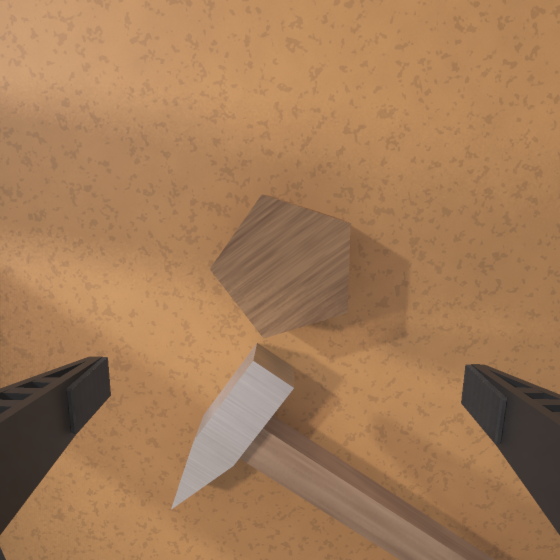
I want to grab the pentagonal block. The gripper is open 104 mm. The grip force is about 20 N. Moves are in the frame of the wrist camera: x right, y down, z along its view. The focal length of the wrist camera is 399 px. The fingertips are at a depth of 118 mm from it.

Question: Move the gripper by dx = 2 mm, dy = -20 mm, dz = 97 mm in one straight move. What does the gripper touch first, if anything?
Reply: The table

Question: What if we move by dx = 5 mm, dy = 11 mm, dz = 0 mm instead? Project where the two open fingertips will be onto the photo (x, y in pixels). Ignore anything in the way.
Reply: (128, 414) and (481, 422)

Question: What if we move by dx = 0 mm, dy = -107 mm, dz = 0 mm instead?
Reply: (110, 15) and (462, 17)

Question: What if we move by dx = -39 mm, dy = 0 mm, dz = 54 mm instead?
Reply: (73, 346) and (314, 351)

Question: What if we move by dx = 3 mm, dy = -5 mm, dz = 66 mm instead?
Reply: (178, 331) and (404, 336)

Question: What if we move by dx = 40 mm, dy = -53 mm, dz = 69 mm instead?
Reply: (256, 228) and (479, 232)
